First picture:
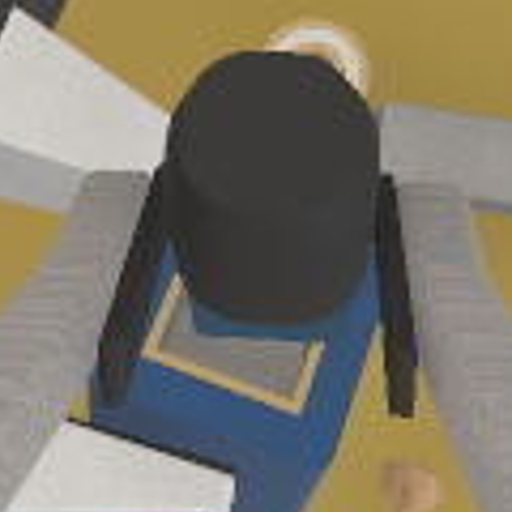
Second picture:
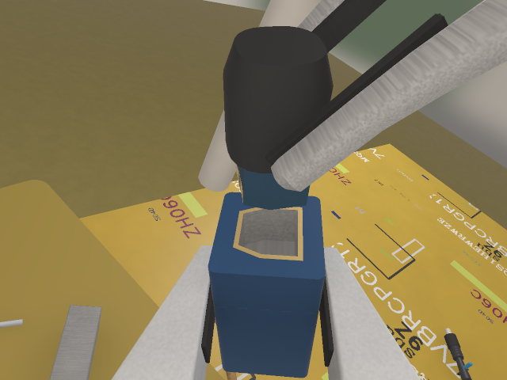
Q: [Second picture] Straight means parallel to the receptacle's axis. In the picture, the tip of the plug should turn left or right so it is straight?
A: right
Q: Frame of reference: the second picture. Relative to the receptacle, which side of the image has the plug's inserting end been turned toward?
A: Left
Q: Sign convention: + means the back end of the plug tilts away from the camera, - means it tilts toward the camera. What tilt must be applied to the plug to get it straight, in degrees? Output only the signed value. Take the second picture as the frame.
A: +6
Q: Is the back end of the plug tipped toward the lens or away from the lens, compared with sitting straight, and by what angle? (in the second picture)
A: Toward the lens, 6°
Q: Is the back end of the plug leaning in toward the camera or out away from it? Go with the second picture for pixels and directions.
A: toward
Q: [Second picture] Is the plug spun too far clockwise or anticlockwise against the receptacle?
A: anticlockwise
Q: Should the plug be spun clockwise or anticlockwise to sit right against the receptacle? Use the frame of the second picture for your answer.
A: clockwise
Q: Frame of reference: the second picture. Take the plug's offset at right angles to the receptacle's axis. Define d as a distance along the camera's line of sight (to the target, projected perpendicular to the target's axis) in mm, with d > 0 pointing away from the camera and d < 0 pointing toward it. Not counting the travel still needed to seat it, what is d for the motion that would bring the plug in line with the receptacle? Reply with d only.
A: -2
